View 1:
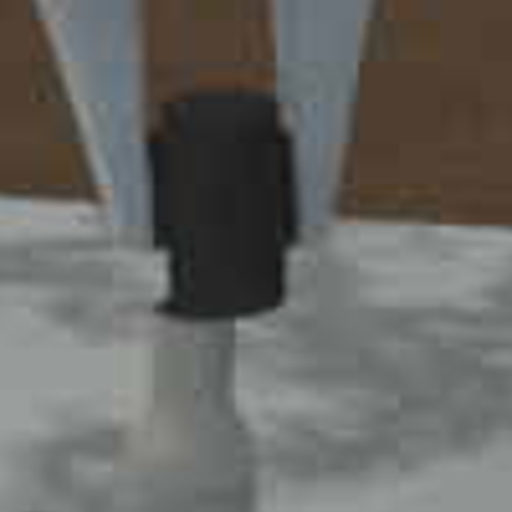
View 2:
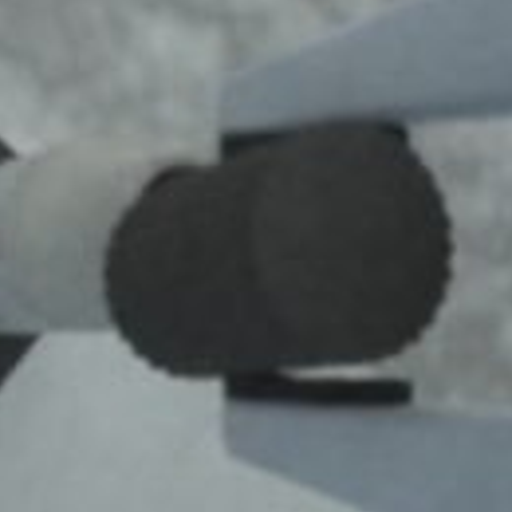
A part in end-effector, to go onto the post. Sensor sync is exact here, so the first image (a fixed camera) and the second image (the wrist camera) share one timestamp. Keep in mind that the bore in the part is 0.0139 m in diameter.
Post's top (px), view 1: (193, 308)
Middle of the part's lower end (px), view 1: (228, 297)
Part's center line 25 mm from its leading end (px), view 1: (220, 136)
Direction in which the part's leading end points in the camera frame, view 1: [0.01, 0.89, 0.46]
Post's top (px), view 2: (187, 220)
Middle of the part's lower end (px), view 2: (192, 279)
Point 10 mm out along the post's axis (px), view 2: (234, 213)
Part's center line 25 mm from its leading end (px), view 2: (326, 248)
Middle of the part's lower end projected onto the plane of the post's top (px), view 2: (185, 280)
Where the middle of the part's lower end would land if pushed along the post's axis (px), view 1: (227, 307)
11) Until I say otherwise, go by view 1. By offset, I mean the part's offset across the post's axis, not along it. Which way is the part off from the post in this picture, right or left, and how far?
Right, 5.2 mm
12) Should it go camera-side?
Yes.
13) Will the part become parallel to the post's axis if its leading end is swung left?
Yes
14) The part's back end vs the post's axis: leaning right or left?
Left
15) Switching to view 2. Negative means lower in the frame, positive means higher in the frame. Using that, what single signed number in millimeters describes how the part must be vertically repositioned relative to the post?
+5.2 mm
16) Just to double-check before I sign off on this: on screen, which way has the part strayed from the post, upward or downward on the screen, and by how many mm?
Downward, 5.2 mm
